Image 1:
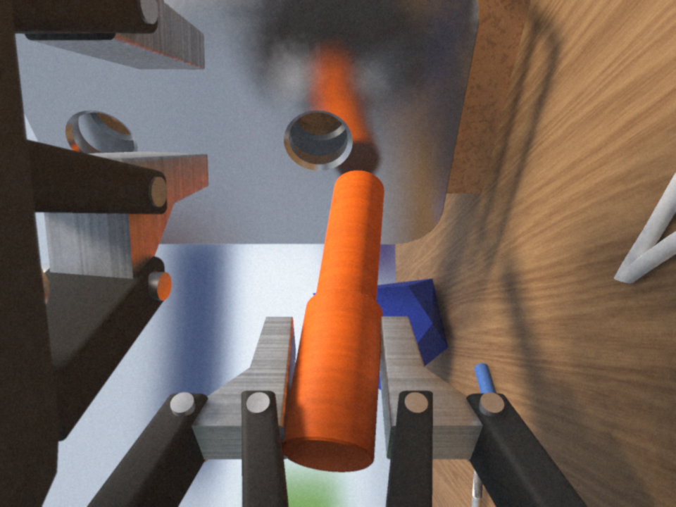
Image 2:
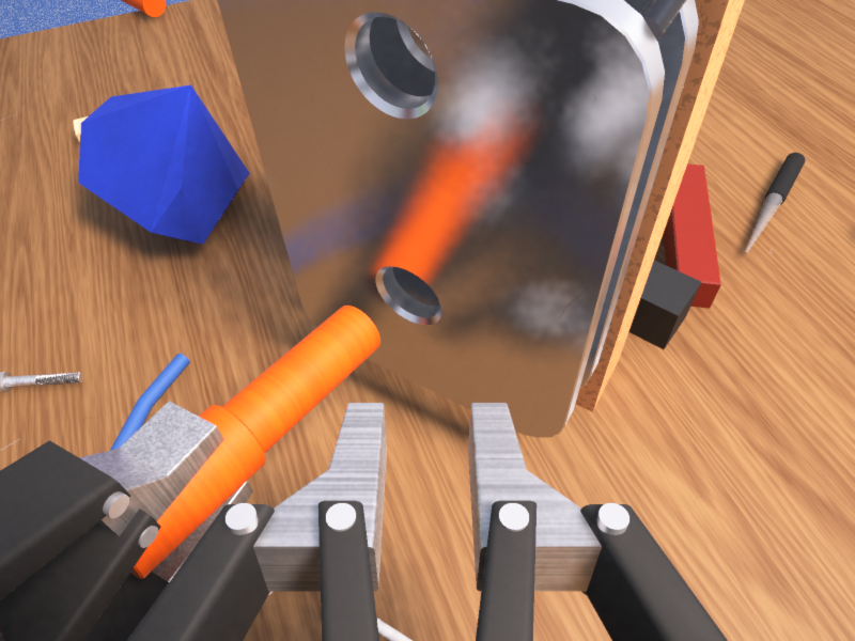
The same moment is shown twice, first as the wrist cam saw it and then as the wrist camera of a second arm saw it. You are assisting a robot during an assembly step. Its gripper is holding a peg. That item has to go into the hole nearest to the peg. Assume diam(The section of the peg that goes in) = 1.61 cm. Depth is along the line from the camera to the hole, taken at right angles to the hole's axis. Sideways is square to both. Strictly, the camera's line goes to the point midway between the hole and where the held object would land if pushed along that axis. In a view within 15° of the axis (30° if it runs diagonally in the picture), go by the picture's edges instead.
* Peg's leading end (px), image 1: (359, 190)
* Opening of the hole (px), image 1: (318, 141)
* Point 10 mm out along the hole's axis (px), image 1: (317, 159)
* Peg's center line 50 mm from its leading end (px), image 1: (343, 321)
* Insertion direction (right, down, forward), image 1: [0.00, -0.69, 0.72]
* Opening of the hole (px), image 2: (408, 296)
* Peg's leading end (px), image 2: (359, 328)
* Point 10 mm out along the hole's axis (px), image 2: (388, 320)
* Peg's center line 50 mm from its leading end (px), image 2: (228, 443)
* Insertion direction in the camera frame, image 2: [0.51, -0.68, 0.53]
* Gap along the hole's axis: 8.3 mm
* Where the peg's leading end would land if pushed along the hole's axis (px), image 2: (374, 309)
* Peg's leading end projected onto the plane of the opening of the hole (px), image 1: (358, 175)

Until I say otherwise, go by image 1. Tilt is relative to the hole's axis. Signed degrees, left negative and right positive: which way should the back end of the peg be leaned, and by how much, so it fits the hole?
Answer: +6°

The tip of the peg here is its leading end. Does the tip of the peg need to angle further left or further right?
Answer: Further left

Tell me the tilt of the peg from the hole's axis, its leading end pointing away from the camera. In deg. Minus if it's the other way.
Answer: -5

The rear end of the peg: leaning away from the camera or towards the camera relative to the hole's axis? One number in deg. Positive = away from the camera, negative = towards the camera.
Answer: 5

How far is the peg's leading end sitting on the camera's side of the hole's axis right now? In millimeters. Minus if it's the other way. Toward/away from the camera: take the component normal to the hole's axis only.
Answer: -12.7

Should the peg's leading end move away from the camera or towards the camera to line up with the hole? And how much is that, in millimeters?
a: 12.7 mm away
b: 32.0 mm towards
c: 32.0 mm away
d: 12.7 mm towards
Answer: d

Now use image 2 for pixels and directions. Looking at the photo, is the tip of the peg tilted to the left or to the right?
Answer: To the right.

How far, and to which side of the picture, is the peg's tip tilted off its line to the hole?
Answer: 8° to the right
